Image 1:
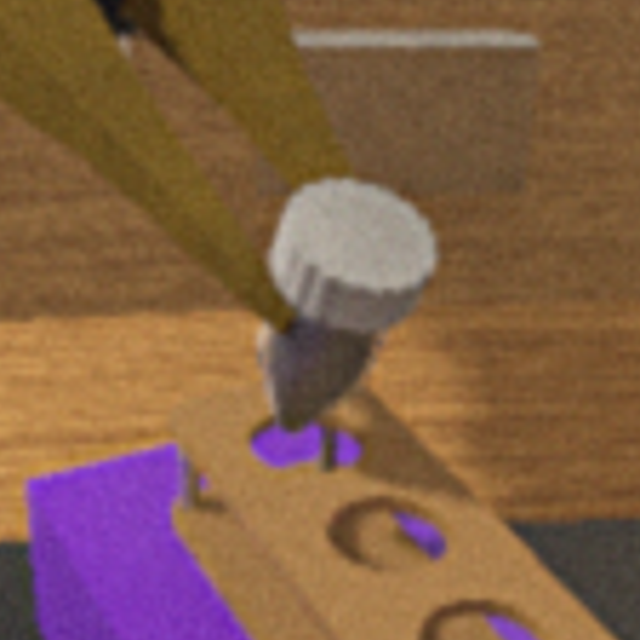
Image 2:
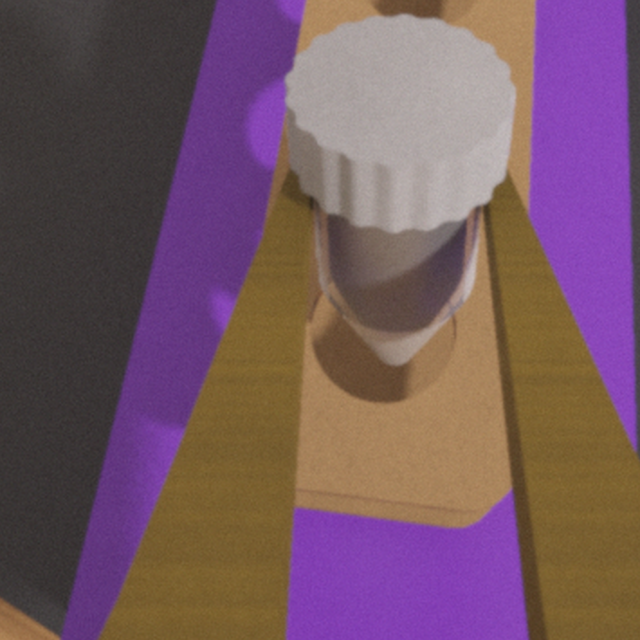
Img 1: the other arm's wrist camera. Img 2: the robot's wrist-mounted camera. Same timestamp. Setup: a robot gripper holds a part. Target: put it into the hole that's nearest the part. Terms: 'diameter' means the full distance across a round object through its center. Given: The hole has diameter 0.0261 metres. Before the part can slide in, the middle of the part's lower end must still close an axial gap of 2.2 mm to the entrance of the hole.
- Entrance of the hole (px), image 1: (306, 440)
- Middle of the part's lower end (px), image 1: (288, 425)
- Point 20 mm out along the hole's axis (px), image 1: (310, 364)
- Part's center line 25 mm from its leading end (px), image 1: (316, 352)
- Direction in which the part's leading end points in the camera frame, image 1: [-0.21, 0.52, 0.83]
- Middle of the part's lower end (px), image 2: (394, 349)
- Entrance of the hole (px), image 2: (383, 325)
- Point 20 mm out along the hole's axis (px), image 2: (385, 292)
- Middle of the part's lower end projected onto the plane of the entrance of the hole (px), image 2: (394, 352)
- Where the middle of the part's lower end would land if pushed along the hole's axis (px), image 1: (288, 433)
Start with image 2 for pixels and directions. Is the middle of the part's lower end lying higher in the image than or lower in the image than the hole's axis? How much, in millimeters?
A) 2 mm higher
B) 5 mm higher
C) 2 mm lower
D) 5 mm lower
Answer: D
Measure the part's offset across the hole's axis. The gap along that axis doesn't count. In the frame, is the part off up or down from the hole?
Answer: down
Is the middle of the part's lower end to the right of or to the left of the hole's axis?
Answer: Right
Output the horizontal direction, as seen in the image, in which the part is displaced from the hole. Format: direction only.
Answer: right
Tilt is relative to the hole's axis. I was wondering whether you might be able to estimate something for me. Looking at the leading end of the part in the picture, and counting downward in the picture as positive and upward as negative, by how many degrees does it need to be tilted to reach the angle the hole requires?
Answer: -21°
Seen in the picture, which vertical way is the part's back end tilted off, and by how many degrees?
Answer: Up, 21°
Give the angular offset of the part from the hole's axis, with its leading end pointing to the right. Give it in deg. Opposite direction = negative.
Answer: 1
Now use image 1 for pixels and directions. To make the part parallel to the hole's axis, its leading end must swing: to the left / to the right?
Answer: Right
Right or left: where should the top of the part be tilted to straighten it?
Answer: left
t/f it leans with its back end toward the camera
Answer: true
